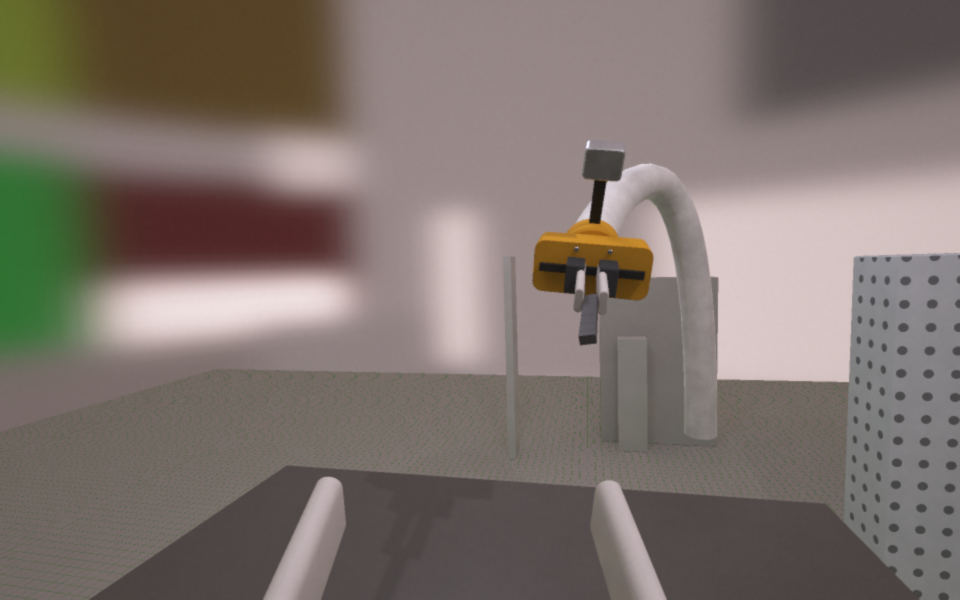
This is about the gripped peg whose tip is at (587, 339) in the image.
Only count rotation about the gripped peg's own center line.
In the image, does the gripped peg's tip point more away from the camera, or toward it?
toward
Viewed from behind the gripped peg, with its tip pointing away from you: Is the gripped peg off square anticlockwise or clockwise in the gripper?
clockwise
